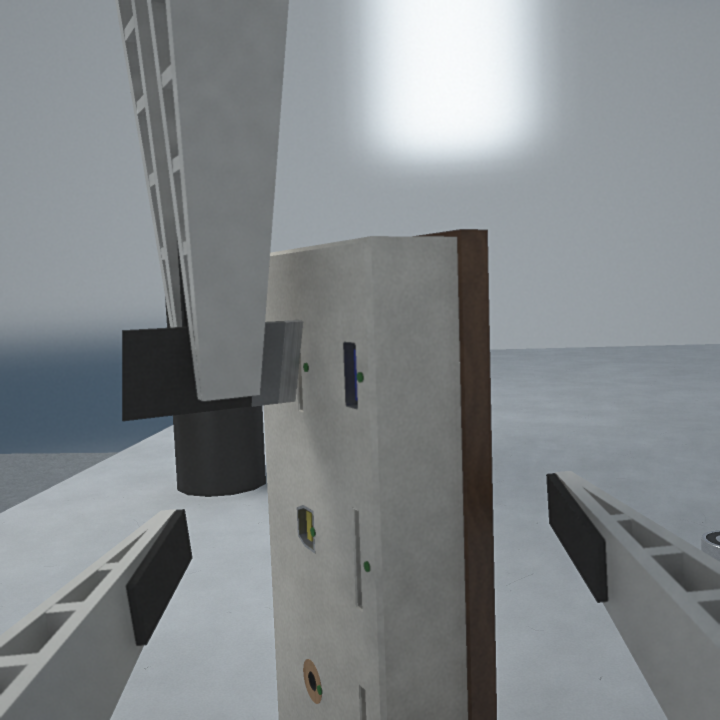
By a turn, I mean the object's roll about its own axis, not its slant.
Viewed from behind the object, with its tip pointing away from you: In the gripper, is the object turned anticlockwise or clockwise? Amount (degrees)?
18° clockwise
